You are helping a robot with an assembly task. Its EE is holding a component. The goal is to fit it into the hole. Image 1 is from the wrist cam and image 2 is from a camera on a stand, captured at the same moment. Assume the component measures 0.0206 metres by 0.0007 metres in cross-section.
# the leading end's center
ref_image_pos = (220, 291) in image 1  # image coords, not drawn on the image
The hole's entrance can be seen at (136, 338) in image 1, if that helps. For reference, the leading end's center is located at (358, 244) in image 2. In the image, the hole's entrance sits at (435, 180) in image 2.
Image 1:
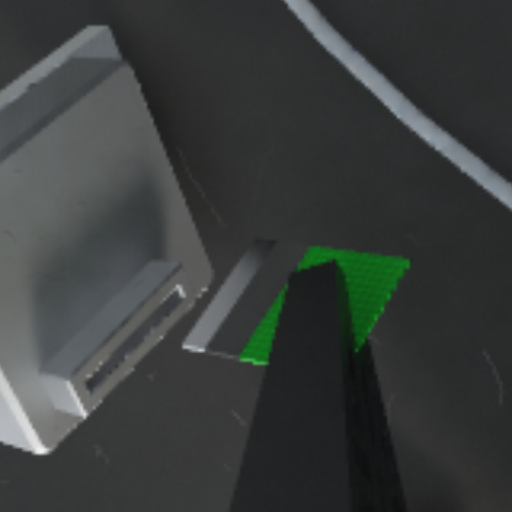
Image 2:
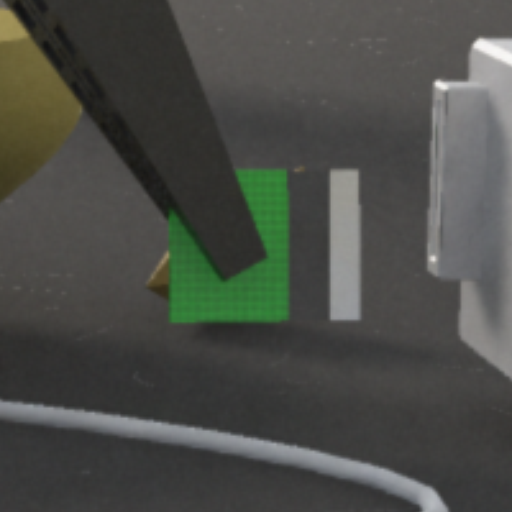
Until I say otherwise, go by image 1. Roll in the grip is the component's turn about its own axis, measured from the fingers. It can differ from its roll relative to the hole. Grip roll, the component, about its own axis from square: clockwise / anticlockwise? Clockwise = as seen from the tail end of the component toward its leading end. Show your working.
Across its leading end, its midline runs from (183, 345) to (255, 240)
Square in the fingers, that would run from (186, 350) to (253, 235)
So it's rolled about 6° clockwise
=> Clockwise
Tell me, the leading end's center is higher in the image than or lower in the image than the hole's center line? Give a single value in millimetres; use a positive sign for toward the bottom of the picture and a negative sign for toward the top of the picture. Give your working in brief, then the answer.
Leading end at (220, 291), hole at (136, 338)
Gap along the axis ≈ 11.6 mm
Pushed straight in, it lands at (161, 281)
Its miss has a component of 60.7 px toward the top of the picture
Scale that way ≈ 6.81 px/mm
Offset = 60.7 / 6.81 = 8.9 mm
=> -8.9
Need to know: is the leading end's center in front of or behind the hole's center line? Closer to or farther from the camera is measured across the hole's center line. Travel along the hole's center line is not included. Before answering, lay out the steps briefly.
Image 1: leading end at (220, 291), hole at (136, 338)
Image 2: leading end at (358, 244), hole at (435, 180)
Let g be the gap along the axis, d the offset away from image 1's camera, and s the offset downward in image 1
s ≈ -8.9 mm
In image 1 it looks 10.2 mm out along the axis: 0.73 g + 0.68 d + 0.02 s = 10.2
In image 2 it looks 10.6 mm out along the axis: 0.97 g + 0.19 d + 0.13 s = 10.6
Solving: g = 11.6 mm, d = 2.8 mm
=> Behind
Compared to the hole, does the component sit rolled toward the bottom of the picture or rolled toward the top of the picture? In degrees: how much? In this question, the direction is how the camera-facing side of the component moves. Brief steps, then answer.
Across its leading end, its midline runs from (183, 345) to (255, 240)
Matched to the hole, that would run from (178, 336) to (260, 249)
So it's rolled about 10° toward the bottom of the picture
=> 10° down
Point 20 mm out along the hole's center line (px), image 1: (242, 361)
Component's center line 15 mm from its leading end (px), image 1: (306, 306)
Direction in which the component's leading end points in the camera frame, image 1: [-0.78, -0.11, 0.61]
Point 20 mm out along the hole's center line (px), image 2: (295, 180)
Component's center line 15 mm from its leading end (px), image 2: (251, 245)
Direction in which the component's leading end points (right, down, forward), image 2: [0.95, 0.01, 0.31]
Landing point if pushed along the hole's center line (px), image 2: (440, 244)
